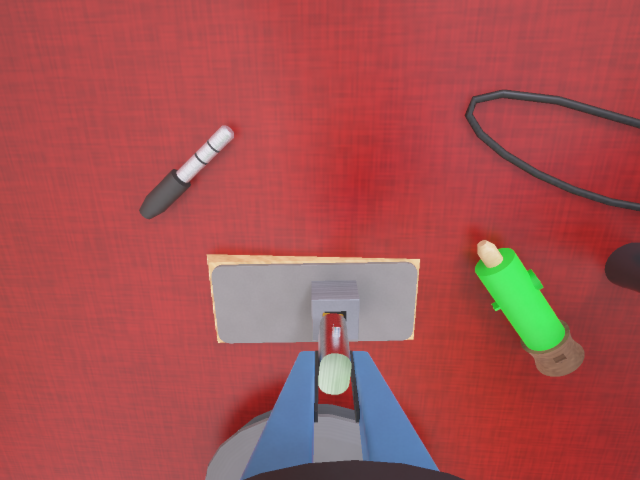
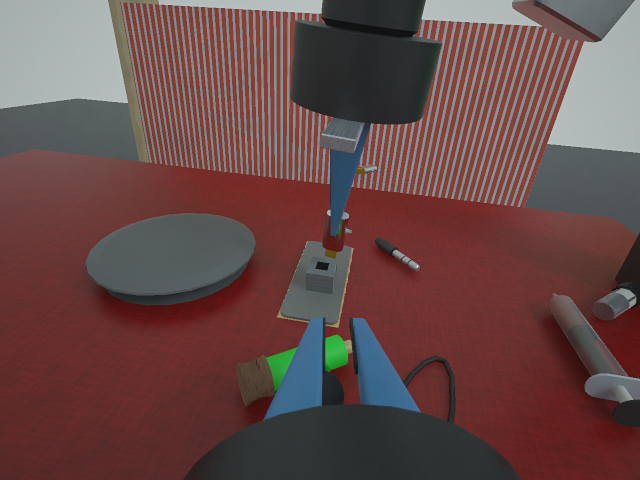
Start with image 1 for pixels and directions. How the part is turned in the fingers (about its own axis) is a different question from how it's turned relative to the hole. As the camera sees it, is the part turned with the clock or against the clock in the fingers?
with
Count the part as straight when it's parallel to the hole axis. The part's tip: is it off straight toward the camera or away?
Away, by 4°.
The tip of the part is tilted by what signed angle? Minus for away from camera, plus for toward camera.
-4°
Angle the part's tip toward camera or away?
toward
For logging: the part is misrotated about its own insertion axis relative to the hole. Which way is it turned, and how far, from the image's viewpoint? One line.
clockwise 6 degrees
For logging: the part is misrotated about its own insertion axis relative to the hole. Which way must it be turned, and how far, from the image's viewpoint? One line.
counterclockwise 6 degrees
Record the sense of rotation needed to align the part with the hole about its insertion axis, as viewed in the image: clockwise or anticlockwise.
anticlockwise
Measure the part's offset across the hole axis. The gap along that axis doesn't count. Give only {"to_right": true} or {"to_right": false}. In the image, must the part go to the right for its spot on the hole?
{"to_right": true}
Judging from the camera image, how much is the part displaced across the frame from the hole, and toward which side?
1 mm toward the left
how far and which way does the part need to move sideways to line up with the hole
1 mm right
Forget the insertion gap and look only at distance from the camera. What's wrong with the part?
Too close to the camera.
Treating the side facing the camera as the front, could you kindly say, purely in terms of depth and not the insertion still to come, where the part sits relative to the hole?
In front of it
